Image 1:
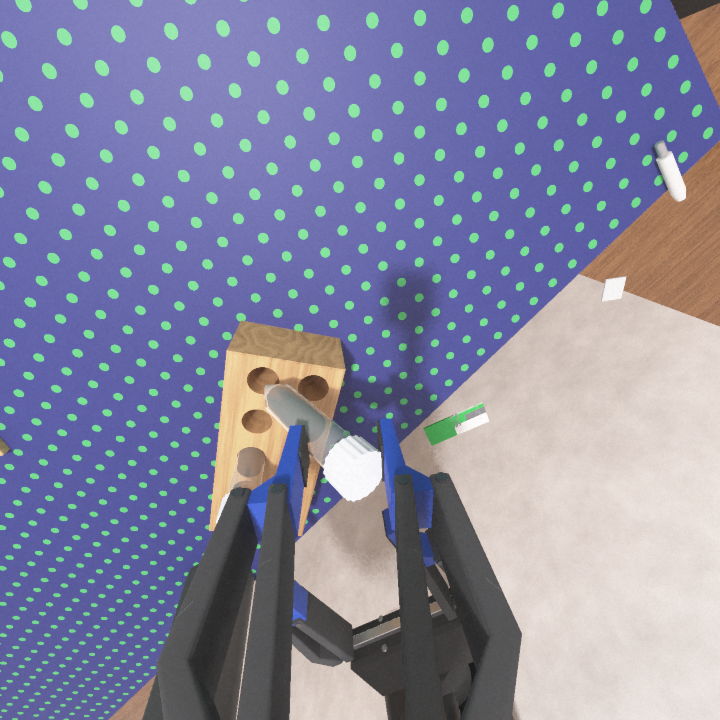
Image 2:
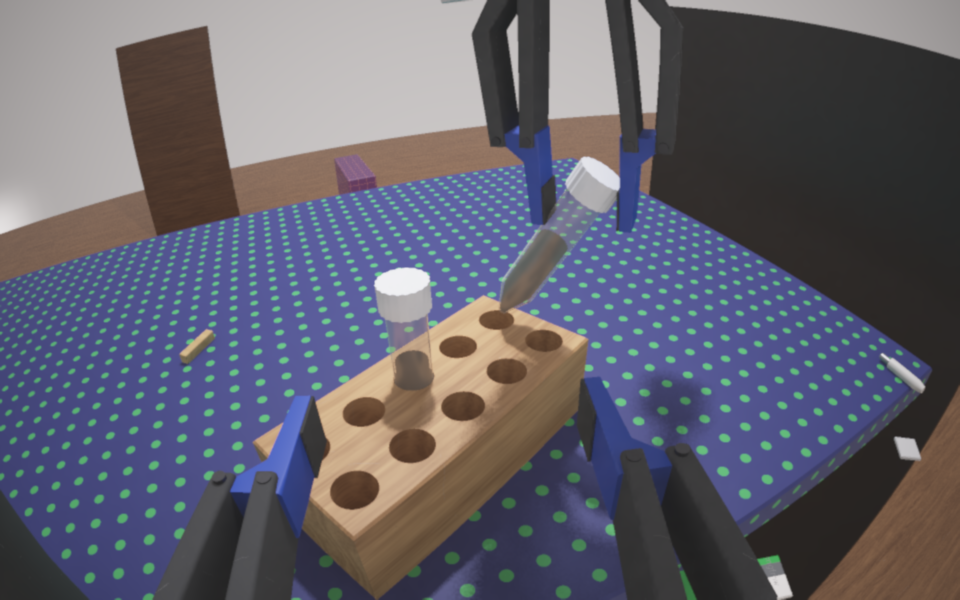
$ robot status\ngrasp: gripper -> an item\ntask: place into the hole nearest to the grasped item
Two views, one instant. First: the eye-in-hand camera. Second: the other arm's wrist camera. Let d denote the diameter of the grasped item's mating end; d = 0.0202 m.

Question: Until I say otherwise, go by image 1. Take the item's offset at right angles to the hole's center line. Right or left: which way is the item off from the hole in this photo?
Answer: It's off to the right.
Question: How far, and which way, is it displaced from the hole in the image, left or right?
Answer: 4.0 mm right
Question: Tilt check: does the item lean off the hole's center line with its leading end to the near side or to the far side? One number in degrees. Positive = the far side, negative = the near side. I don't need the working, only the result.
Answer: 12
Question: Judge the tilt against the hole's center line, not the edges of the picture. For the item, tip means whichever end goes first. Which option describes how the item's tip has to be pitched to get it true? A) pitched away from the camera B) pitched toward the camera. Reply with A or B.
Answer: B
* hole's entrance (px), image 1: (263, 380)
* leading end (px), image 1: (268, 387)
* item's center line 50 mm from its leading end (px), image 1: (306, 423)
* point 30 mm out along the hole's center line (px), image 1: (257, 406)
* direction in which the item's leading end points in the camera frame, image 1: [-0.61, -0.33, 0.72]
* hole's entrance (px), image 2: (496, 319)
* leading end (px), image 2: (502, 310)
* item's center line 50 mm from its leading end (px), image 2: (547, 249)
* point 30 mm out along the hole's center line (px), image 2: (496, 275)
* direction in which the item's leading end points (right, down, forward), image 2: [-0.44, 0.65, 0.62]
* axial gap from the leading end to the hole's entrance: 8.2 mm
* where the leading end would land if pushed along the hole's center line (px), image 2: (502, 321)
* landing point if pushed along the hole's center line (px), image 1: (269, 381)
